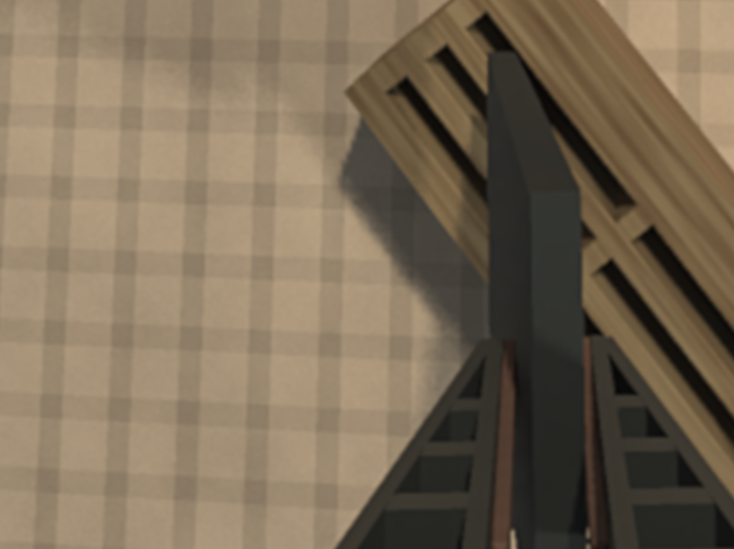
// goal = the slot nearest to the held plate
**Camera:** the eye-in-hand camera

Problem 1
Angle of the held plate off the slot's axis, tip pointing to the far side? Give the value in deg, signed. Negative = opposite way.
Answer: 6

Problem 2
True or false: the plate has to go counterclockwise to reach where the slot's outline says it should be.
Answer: True.

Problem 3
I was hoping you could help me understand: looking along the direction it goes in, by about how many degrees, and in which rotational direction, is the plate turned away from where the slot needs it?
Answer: 38° clockwise

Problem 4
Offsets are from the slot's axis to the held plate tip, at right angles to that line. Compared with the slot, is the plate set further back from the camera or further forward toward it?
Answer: Further back

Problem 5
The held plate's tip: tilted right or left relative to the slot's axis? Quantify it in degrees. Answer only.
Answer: left, 9°

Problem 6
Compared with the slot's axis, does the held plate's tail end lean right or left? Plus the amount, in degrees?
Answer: right, 9°

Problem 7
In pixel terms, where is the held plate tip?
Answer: (502, 185)

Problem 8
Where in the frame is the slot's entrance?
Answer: (509, 149)

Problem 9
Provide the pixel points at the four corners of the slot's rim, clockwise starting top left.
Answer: (424, 61), (446, 43), (596, 238), (573, 256)

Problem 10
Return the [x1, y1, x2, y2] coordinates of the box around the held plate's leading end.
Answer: [486, 51, 518, 323]

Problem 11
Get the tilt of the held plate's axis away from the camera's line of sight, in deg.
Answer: 16°

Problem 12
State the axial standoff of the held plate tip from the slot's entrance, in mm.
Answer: 16 mm

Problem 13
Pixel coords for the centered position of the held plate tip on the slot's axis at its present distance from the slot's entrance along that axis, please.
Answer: (500, 175)

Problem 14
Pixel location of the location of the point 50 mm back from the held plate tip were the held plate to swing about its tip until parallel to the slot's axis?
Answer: (463, 305)

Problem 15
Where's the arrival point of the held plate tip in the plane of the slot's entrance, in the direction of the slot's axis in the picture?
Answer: (510, 157)
